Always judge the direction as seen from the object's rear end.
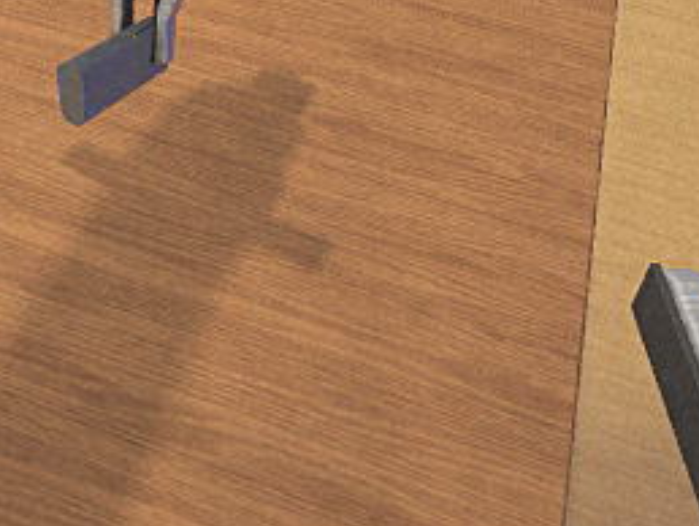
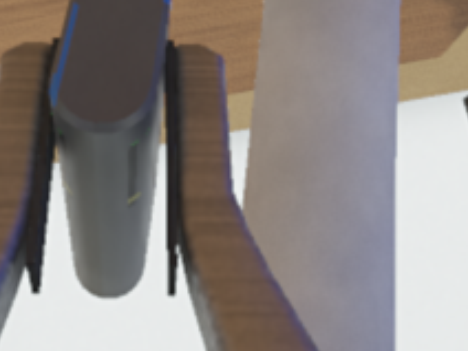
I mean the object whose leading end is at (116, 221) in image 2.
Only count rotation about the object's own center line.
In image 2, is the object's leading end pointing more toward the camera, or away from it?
Away
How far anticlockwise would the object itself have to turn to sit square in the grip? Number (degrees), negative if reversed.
8
